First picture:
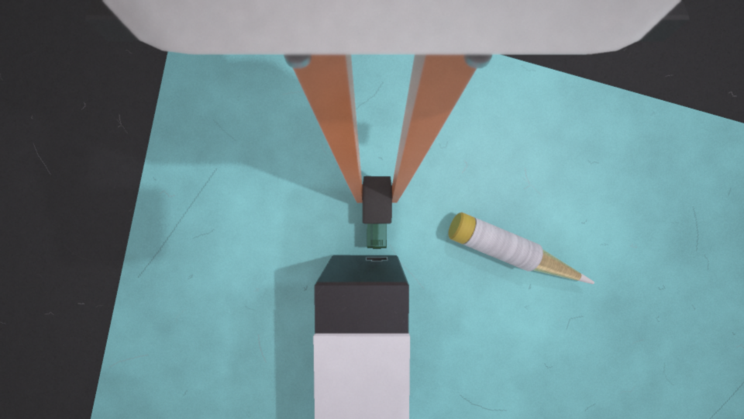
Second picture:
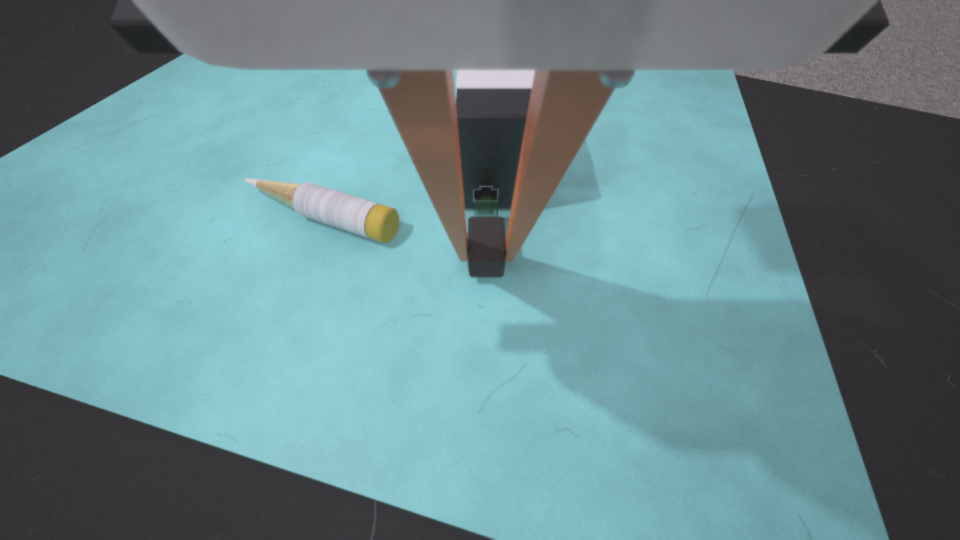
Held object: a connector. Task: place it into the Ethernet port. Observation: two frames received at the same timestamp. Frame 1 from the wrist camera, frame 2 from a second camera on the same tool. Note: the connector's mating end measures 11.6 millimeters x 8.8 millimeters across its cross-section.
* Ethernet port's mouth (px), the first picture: (376, 258)
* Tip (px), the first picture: (376, 247)
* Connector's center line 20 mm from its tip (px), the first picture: (376, 214)
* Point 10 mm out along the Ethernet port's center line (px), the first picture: (376, 242)
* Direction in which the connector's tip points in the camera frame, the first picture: [0.00, 1.00, 0.07]
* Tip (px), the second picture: (485, 204)
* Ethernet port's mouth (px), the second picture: (485, 195)
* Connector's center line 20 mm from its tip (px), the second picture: (486, 232)
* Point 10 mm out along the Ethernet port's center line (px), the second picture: (486, 208)
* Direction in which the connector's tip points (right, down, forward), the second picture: [0.00, -0.80, 0.61]
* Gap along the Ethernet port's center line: 7.0 mm
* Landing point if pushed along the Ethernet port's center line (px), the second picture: (485, 195)
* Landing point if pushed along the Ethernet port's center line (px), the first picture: (376, 258)
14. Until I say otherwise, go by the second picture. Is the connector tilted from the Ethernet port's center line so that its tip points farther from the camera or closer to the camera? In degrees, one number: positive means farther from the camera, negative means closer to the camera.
-0.1
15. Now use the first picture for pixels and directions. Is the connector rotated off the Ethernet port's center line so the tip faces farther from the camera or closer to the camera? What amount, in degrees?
0.1° closer
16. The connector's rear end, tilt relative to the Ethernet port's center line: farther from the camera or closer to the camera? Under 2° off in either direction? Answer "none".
none
